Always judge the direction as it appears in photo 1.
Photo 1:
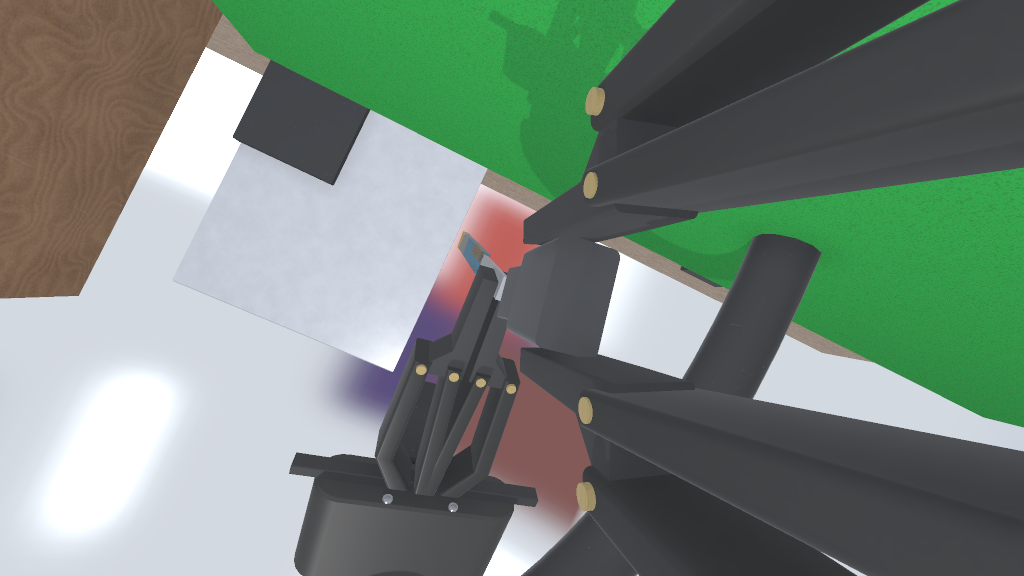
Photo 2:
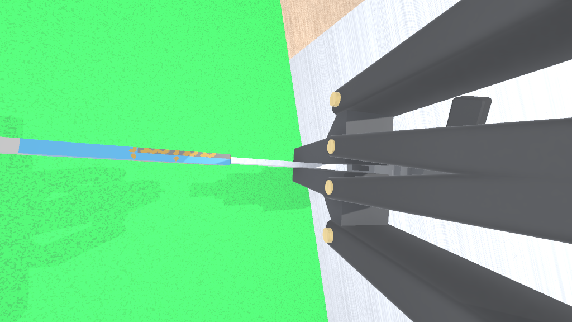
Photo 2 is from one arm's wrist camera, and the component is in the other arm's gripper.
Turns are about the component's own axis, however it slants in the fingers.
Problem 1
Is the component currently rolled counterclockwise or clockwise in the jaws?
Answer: clockwise
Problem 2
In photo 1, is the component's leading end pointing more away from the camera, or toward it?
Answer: away
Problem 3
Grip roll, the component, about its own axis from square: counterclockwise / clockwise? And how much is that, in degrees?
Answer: clockwise, 13°
